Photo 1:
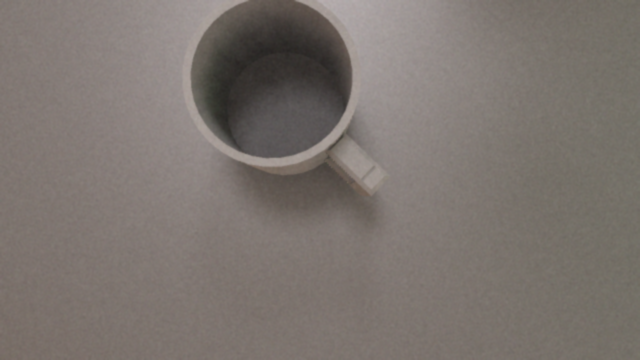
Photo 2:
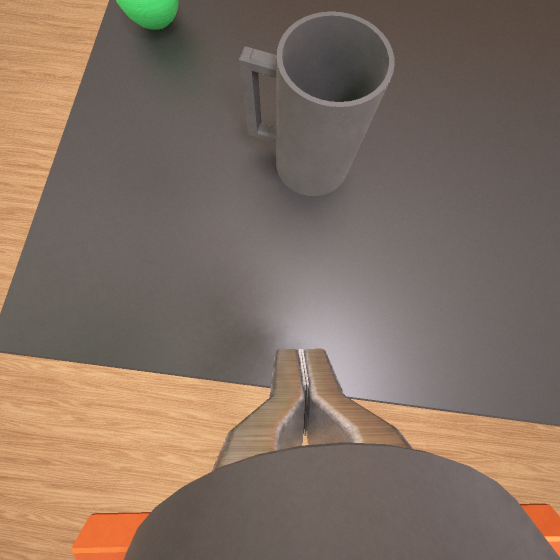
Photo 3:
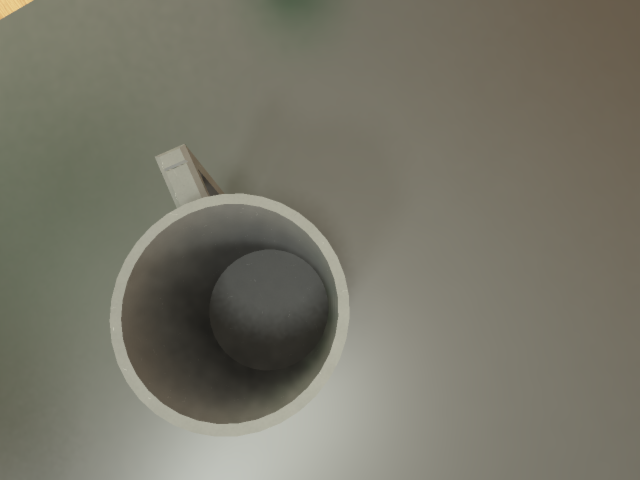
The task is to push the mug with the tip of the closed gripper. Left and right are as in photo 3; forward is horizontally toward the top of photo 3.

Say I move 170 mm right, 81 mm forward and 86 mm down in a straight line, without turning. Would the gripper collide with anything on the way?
Yes.
